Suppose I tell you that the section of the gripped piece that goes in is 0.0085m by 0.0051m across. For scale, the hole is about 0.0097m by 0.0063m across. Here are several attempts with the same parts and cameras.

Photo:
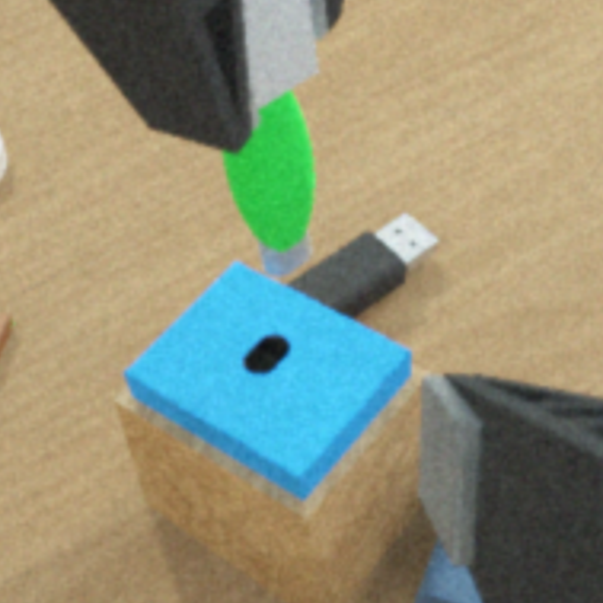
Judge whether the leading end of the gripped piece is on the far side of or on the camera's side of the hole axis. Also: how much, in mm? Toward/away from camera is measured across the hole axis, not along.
Camera's side, 4.9 mm

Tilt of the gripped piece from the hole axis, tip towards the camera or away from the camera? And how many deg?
Away, 2°
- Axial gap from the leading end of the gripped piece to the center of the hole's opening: 27.7 mm

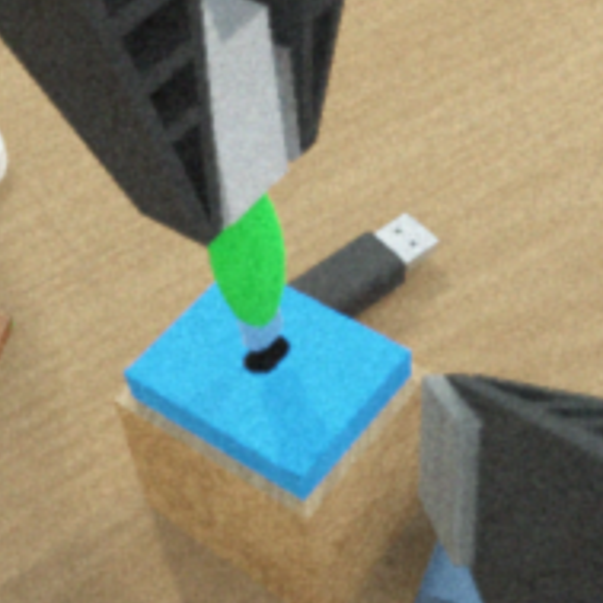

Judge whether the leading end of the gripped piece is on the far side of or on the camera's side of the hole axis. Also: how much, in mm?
0.0 mm

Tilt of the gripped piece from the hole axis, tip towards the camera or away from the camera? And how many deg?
0°
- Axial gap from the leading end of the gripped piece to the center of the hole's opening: 5.8 mm

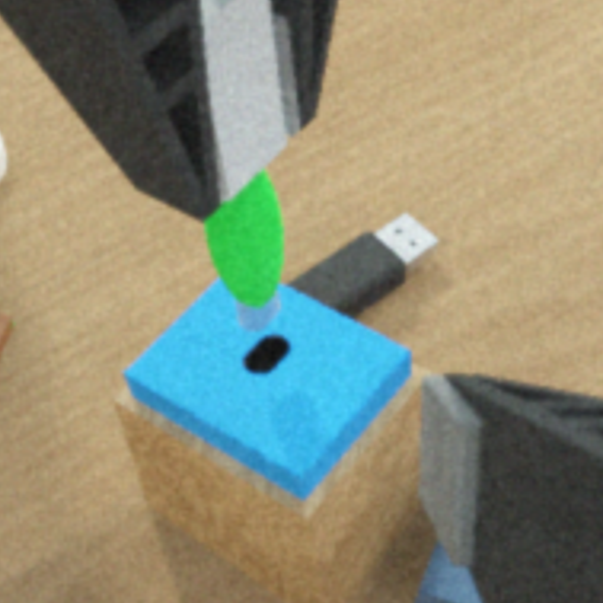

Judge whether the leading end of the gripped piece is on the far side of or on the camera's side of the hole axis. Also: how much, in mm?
Far side, 0.1 mm

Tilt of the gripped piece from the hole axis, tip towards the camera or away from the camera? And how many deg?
0°
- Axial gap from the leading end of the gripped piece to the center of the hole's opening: 10.5 mm

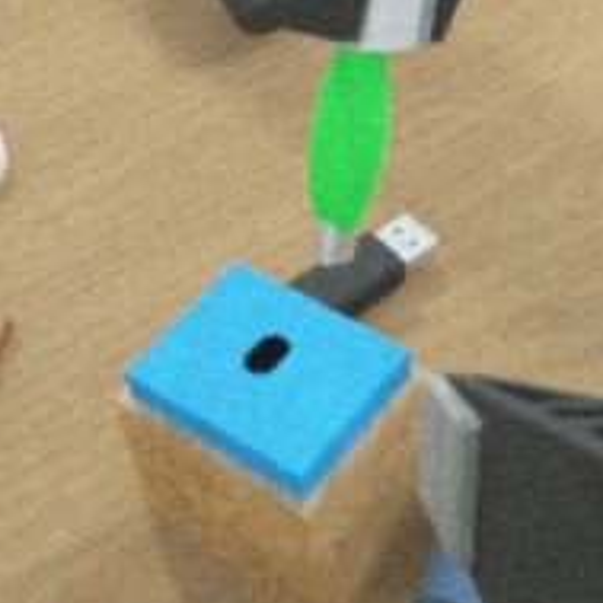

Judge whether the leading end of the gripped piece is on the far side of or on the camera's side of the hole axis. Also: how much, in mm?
Far side, 3.6 mm

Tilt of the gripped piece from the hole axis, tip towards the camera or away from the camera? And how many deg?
Towards, 27°
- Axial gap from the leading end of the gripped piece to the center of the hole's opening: 17.8 mm

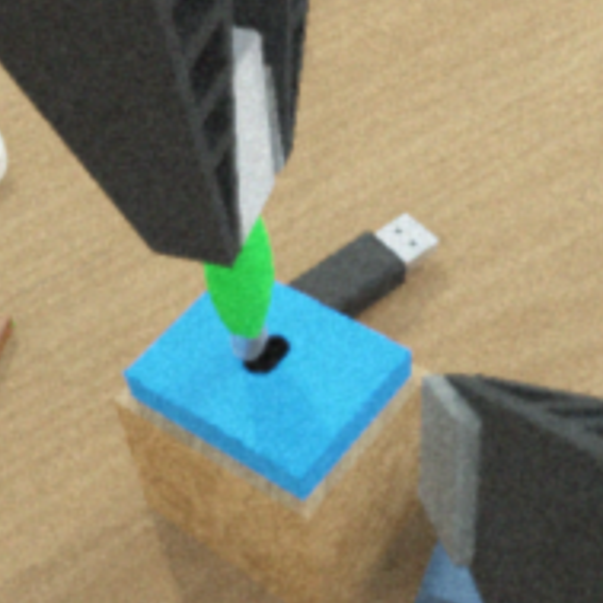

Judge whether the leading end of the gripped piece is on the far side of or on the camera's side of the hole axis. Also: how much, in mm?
Far side, 3.0 mm

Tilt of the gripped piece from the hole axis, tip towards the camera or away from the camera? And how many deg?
Away, 2°
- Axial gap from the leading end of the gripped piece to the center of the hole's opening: 0.3 mm

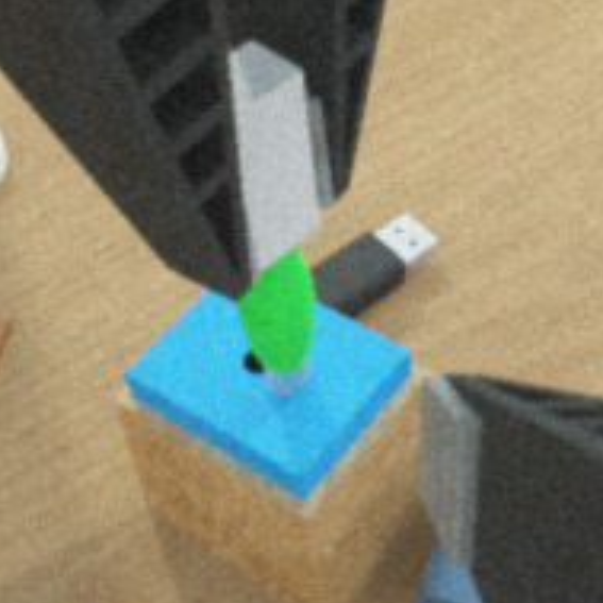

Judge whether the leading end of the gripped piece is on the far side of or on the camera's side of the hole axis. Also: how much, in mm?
Camera's side, 7.8 mm

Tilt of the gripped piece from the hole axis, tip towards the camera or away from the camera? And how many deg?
Towards, 1°
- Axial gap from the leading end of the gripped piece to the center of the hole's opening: 1.6 mm

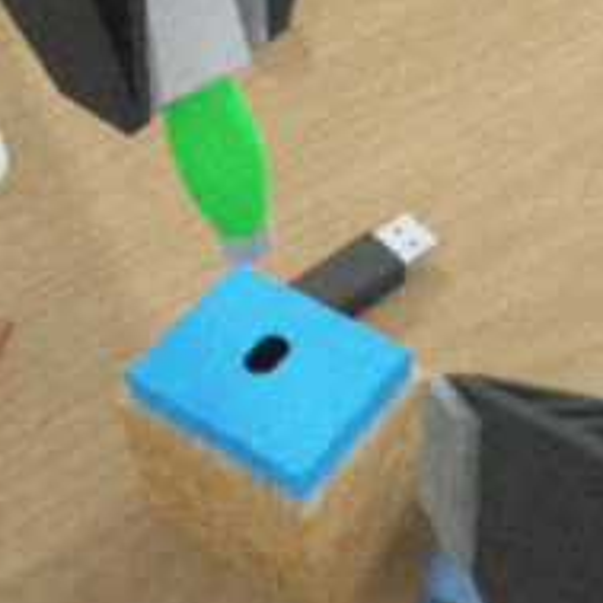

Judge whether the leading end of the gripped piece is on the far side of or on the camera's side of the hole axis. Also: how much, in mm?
Camera's side, 2.1 mm
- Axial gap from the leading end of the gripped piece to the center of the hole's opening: 28.5 mm

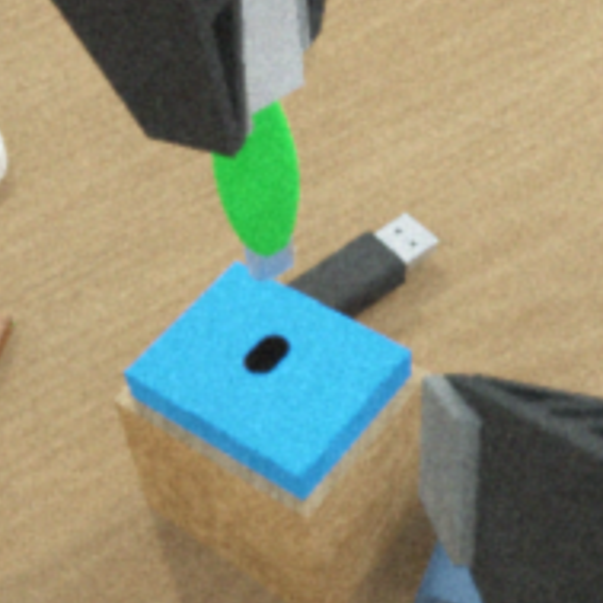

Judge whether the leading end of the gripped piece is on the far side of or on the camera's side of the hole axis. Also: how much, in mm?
Far side, 0.1 mm

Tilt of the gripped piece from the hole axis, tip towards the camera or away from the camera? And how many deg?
0°
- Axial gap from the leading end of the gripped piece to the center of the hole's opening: 21.7 mm
